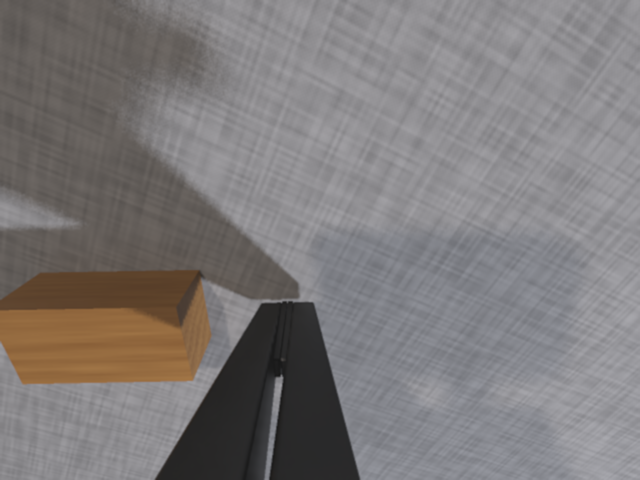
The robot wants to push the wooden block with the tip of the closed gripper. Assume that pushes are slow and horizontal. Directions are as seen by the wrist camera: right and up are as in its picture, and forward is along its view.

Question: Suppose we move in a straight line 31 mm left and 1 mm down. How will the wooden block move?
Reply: It slides along with almost no turn.
